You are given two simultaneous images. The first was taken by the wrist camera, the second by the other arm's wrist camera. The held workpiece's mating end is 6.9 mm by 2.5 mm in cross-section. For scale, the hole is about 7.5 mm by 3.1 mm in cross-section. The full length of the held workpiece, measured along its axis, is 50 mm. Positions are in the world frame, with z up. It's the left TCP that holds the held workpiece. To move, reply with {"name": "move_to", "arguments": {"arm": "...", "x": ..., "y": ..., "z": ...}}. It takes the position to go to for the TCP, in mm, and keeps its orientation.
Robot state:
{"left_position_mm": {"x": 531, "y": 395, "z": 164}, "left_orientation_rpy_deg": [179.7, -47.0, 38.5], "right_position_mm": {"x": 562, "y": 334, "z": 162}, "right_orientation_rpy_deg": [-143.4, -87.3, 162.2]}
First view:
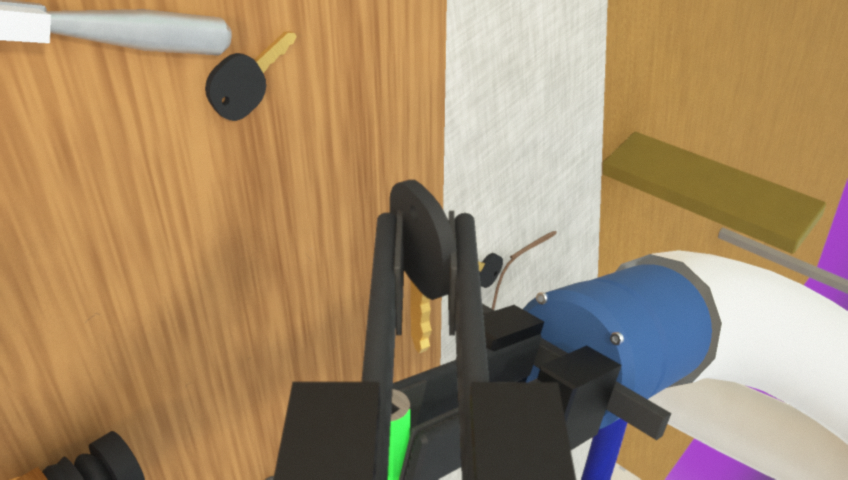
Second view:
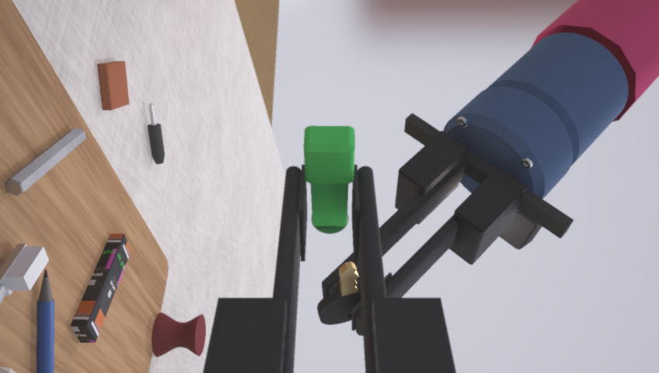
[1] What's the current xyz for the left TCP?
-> {"x": 531, "y": 395, "z": 164}

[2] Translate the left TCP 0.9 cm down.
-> {"name": "move_to", "arguments": {"arm": "left", "x": 531, "y": 395, "z": 155}}
